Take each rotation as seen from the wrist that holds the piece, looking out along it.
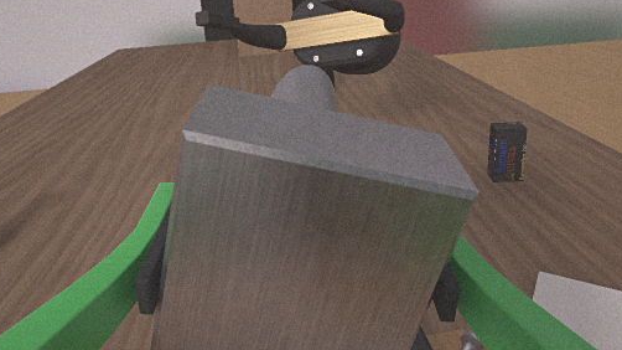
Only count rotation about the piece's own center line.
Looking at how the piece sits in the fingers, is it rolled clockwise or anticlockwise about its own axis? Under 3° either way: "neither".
Clockwise
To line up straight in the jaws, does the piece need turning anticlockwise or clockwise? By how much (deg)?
12° anticlockwise
